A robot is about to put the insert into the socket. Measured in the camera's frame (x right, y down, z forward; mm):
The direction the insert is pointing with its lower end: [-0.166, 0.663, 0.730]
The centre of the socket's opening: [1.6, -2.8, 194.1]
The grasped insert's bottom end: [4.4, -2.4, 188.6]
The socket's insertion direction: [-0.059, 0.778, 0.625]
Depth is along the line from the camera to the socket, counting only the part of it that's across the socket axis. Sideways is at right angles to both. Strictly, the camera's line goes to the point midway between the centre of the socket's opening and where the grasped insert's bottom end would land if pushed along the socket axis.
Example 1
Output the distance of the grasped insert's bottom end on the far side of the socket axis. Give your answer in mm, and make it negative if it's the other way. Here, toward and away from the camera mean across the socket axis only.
-4

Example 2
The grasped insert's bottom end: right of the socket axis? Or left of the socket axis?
right

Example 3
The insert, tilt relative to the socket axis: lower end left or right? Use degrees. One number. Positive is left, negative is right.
7

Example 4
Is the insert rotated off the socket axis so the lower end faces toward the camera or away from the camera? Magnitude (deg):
away, 8°
